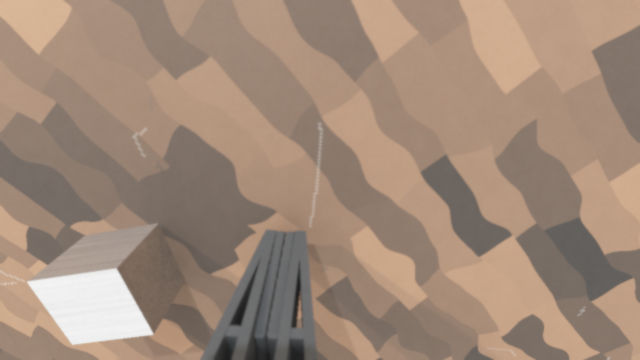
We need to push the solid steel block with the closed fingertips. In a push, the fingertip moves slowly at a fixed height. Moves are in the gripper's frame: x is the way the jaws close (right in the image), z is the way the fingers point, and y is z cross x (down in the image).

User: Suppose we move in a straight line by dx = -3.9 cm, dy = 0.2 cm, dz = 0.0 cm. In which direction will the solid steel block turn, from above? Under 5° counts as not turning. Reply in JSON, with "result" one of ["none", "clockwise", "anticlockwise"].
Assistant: {"result": "anticlockwise"}

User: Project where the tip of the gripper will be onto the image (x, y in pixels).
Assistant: (145, 245)
